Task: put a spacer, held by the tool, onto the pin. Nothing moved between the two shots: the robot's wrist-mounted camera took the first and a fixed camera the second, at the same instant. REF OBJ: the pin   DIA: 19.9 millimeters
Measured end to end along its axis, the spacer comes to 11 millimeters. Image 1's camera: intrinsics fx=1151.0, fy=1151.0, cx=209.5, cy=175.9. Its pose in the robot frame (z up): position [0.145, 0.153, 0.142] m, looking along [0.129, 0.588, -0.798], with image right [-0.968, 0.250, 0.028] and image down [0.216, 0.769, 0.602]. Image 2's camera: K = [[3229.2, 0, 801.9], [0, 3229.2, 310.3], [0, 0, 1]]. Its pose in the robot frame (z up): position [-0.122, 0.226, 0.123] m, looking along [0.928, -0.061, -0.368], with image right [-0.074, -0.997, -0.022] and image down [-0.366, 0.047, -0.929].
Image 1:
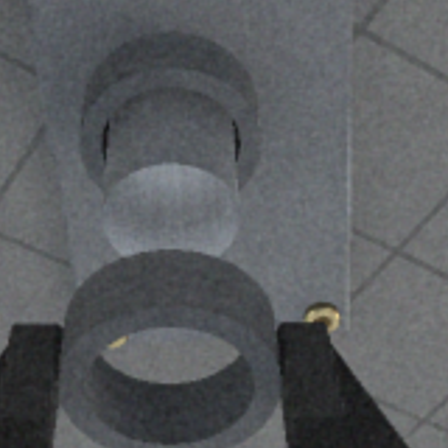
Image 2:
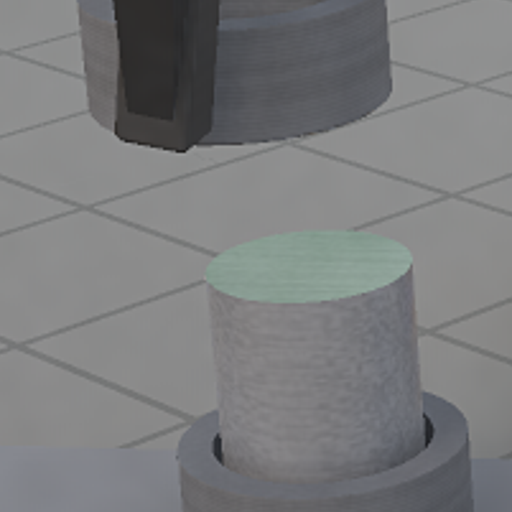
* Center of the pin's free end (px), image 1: (171, 219)
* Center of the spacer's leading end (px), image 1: (170, 328)
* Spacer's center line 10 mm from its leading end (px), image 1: (170, 382)
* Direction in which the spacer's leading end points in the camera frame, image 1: [-0.03, -0.60, 0.80]
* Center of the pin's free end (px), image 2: (309, 265)
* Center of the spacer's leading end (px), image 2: (241, 98)
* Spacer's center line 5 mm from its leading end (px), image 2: (237, 48)
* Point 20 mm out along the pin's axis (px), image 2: (292, 67)
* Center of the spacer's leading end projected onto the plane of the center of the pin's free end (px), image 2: (256, 262)
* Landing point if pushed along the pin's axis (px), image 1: (170, 248)
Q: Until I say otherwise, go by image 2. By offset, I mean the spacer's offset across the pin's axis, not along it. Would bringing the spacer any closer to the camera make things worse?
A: No
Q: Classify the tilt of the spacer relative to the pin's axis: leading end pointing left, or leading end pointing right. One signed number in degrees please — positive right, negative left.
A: 0
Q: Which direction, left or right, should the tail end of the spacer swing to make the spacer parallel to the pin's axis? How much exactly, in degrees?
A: 0°
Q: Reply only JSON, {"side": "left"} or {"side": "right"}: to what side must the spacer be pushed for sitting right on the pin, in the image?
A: {"side": "right"}
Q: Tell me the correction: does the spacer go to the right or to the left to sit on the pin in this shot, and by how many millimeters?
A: To the right, 5 millimeters
